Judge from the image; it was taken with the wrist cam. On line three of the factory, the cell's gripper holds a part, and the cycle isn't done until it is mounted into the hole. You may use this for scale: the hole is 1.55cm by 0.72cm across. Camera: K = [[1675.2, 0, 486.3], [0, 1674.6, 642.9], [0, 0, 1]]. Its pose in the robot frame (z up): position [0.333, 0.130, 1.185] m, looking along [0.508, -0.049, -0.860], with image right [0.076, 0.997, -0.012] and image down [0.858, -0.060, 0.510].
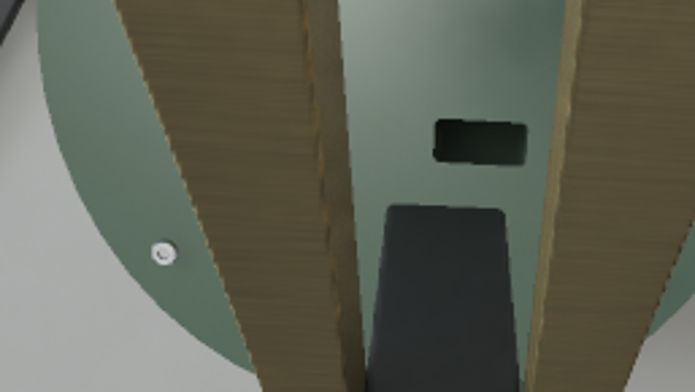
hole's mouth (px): (480,142)
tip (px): (445,232)
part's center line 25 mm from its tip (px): (444,297)
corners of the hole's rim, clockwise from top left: (434,117), (528,123), (525,167), (432,162)
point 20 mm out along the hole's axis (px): (478,175)
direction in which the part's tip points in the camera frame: [-0.02, -0.51, 0.86]
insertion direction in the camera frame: [0.01, -0.51, 0.86]
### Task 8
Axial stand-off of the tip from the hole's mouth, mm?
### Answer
Unclear from nearly end-on: probably 53 to 83 mm. A side view would help.
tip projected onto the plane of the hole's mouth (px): (459,104)
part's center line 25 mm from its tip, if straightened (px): (437,297)
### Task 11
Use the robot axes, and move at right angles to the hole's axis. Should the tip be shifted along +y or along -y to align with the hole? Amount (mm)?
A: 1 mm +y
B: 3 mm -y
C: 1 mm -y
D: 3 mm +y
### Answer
D
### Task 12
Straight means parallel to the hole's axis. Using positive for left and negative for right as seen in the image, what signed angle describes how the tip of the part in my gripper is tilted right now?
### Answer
2°
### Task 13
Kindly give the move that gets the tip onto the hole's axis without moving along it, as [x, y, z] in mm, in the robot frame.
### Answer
[6.4, 3.0, 0.0]
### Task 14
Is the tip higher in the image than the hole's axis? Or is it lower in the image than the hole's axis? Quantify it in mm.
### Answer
higher, 6 mm
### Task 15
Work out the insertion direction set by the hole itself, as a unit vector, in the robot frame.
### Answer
[0.00, 0.00, -1.00]
